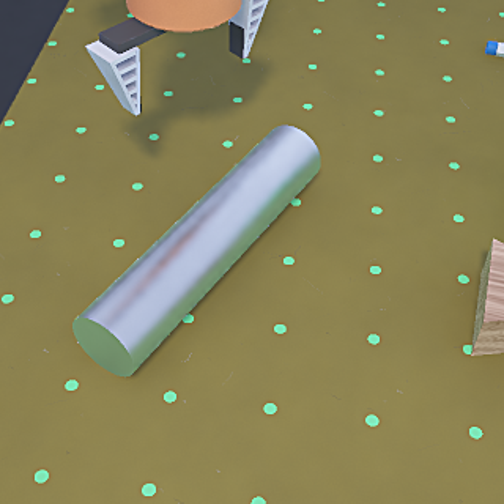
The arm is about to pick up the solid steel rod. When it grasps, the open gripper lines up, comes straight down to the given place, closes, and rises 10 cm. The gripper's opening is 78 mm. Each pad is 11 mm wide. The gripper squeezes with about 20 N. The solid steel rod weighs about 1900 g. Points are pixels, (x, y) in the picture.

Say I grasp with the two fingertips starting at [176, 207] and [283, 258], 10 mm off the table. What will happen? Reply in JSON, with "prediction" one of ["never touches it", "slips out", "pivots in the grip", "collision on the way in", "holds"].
{"prediction": "pivots in the grip"}
